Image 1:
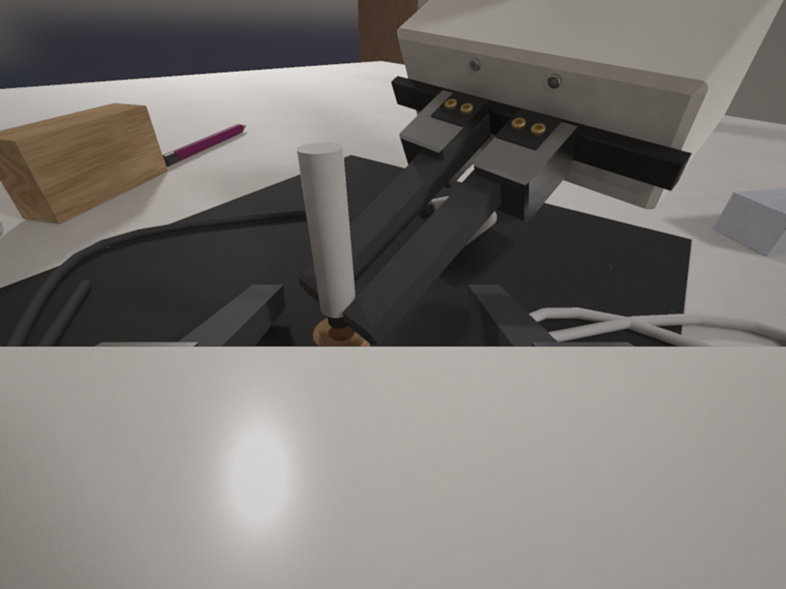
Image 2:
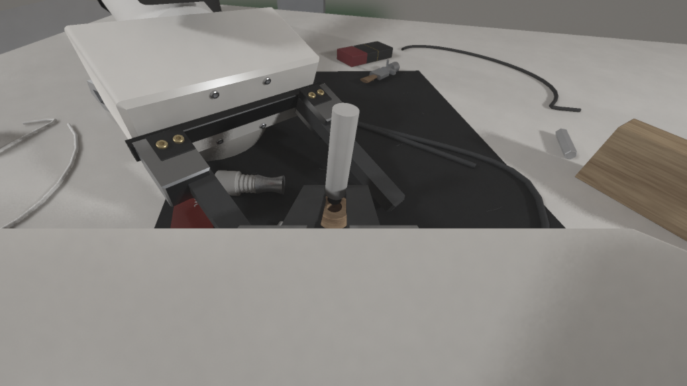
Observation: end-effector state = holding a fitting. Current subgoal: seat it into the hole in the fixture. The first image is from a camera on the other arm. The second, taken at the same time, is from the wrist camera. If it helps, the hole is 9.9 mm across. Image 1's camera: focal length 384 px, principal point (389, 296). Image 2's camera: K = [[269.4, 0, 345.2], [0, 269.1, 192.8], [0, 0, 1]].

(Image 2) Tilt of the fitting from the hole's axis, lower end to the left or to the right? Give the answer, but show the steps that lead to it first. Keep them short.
Lower end at (334, 199)
50 mm back along its center line: (343, 130)
If it were straight, that would be at (337, 130)
The difference has a component of 5.7 px to the right
At about 2.03 px/mm, that's 5.7 / 2.03 = 2.8 mm
Its back end leans asin(2.8 / 50) = 3° that way, so its lower end points to the left
Final answer: Left
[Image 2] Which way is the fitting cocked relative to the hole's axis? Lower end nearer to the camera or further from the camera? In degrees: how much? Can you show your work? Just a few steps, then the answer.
Lower end at (334, 199)
50 mm back along its center line: (343, 130)
If it were straight, that would be at (337, 130)
The difference has a component of 0.1 px further from the camera
At about 1.1 px/mm, that's 0.1 / 1.1 = 0.1 mm
Its back end leans asin(0.1 / 50) = 0° that way
Final answer: 0 degrees
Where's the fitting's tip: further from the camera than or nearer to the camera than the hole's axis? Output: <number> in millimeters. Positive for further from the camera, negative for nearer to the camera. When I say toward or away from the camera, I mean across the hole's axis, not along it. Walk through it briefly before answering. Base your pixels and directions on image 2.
Image 2: lower end at (334, 199), hole at (334, 206)
Image 1: lower end at (340, 321), hole at (341, 332)
Let g be the gap along the axis, d the offset away from image 2's camera, and s the offset to the right in image 2
s ≈ -0.2 mm
In image 2 it looks 4.1 mm out along the axis: 0.67 g + 0.74 d = 4.1
In image 1 it looks 3.8 mm out along the axis: 0.74 g - 0.4 d + 0.54 s = 3.8
Solving: g = 5.6 mm, d = 0.5 mm
Final answer: 0.5
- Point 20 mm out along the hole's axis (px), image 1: (338, 289)
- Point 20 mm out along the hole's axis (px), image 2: (335, 183)
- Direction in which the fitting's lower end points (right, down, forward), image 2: [-0.12, 0.70, 0.70]
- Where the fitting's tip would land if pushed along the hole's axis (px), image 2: (334, 205)
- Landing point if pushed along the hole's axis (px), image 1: (340, 332)
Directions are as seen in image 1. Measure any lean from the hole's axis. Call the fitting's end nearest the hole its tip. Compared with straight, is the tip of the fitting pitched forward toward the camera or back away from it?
The tip is pitched forward toward the camera.
